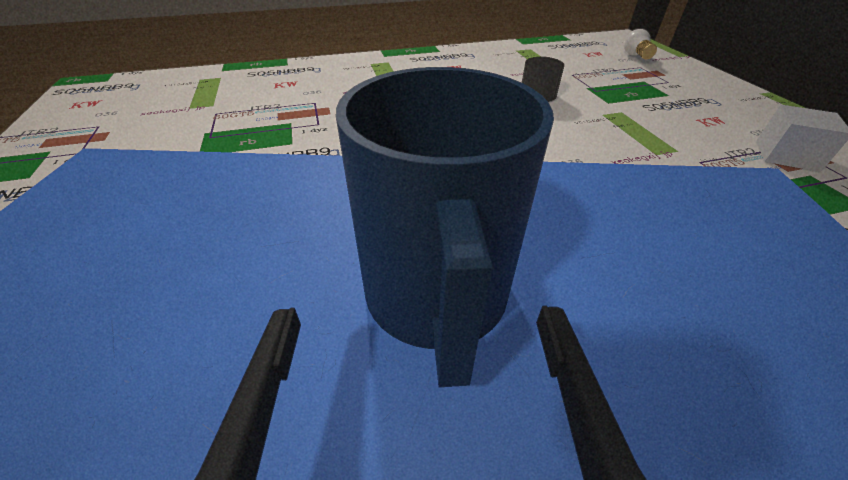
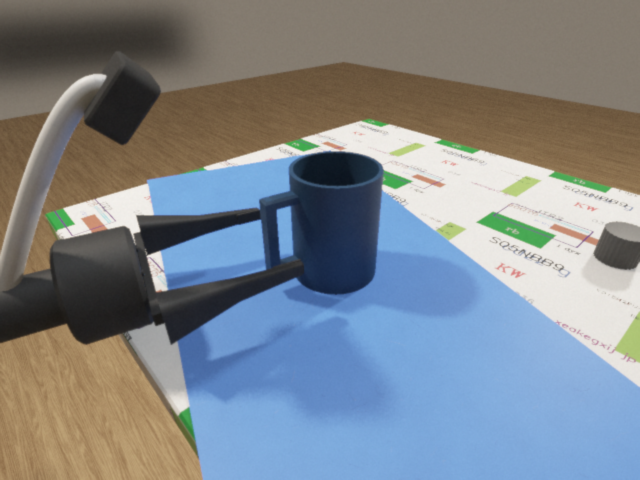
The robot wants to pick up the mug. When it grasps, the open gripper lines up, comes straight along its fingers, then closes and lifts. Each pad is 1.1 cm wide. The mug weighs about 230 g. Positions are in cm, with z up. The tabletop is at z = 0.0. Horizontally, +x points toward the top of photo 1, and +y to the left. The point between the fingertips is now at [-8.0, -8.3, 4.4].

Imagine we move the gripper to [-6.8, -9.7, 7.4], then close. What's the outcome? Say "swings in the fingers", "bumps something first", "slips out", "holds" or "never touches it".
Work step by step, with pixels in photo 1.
Open fingertips: [328, 232] and [592, 231]
Their height above the table: 7.4 cm
Way in: clear.
The fingers overlap it by 2.8 cm from their tips.
Width at the pads: 1.1 cm
Once gripped, the pads press on it head-on.
Weight: about 230 g
Center of mass: [440, 234]
The pads can hold that.
Answer: holds

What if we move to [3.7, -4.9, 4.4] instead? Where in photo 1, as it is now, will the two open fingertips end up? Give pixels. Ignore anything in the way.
[286, 148] and [436, 148]

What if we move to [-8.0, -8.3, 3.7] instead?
[302, 326] and [534, 324]

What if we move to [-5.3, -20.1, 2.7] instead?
[585, 287] and [779, 285]

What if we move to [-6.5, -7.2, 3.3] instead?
[285, 301] and [498, 299]

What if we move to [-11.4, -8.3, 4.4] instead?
[271, 409] and [562, 406]

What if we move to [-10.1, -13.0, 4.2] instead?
[425, 372] and [689, 369]

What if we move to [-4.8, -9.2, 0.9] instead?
[347, 303] and [526, 301]

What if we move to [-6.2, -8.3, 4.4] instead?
[309, 277] and [528, 275]
